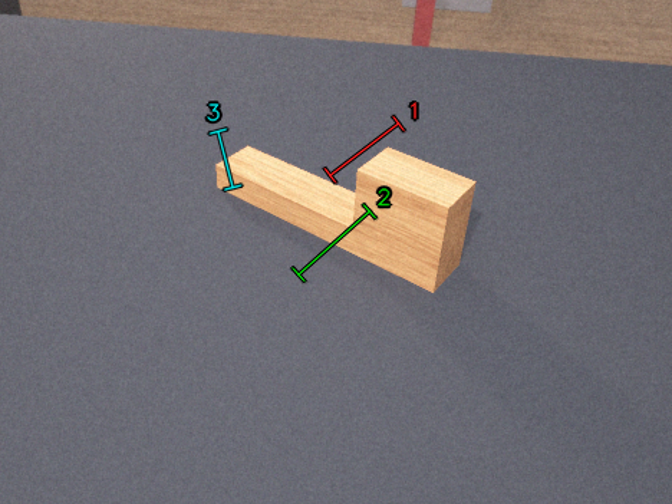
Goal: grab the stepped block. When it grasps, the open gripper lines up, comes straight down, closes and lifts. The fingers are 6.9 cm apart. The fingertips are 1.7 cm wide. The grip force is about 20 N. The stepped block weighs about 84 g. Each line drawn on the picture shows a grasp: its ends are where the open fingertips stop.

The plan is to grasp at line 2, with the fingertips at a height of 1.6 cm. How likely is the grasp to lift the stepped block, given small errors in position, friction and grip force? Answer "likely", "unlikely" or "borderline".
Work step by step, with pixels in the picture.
Open fingertips: [298, 274] and [369, 211]
Way in: a finger hits the stepped block at [386, 156].
Answer: unlikely
